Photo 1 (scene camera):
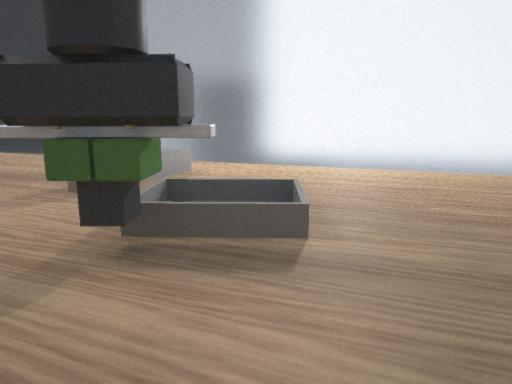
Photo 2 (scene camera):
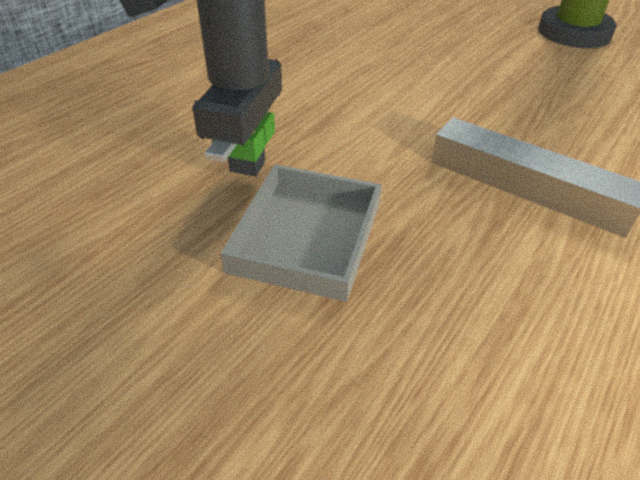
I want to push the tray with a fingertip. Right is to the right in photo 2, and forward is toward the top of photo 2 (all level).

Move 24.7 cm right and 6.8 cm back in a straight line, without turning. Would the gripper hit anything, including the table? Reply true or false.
true
